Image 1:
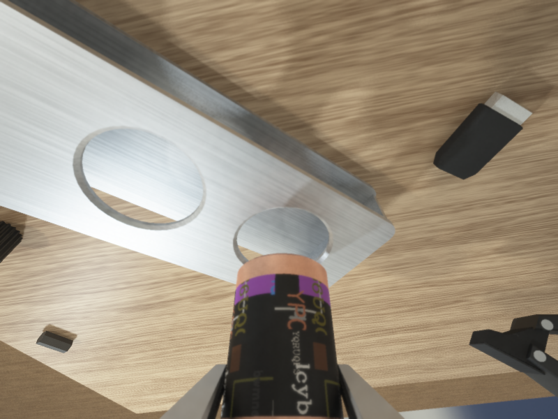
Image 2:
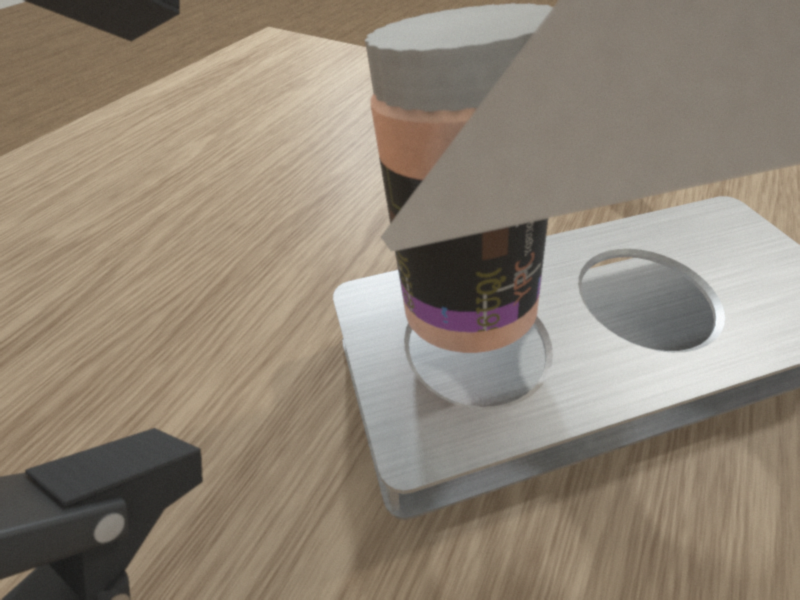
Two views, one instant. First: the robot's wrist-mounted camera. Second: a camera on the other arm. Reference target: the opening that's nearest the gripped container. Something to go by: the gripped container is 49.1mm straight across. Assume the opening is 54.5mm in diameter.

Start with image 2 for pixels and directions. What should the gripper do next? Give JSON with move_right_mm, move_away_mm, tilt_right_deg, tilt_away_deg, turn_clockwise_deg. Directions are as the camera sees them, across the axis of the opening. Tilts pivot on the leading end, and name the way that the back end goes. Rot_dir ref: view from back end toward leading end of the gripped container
{"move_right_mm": 5.3, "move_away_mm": -4.0, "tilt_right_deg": 9, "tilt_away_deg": -7, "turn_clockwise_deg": 0}
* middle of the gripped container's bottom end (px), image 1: [282, 274]
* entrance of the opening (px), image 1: [283, 245]
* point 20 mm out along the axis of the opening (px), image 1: [285, 273]
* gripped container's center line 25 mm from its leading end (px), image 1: [282, 320]
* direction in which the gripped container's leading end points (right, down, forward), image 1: [0.00, -0.77, 0.64]
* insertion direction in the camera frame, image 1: [-0.04, -0.64, 0.77]
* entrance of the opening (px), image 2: [477, 341]
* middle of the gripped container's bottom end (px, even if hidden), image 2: [469, 307]
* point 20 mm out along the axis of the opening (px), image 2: [484, 310]
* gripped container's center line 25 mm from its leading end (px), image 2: [468, 253]
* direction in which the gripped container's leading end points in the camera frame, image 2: [0.13, 0.74, 0.66]
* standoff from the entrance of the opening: 15.2 mm
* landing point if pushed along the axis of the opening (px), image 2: [465, 330]
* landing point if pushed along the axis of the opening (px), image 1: [281, 253]

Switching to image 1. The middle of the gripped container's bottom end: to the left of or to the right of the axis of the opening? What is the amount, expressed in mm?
1.7 mm left

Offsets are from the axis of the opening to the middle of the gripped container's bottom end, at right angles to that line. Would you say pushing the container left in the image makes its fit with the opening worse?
Yes
